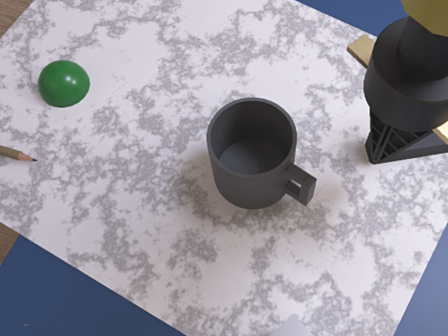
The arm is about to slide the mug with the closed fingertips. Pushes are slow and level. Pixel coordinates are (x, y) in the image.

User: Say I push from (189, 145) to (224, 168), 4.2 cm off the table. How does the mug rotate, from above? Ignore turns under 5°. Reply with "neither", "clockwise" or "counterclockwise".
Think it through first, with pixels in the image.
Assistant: In the image, it goes mostly right.
The center of mass is at (257, 161).
The push's line passes below the center of mass.
Pushing right, below the center of mass, turns it counterclockwise.
Answer: counterclockwise
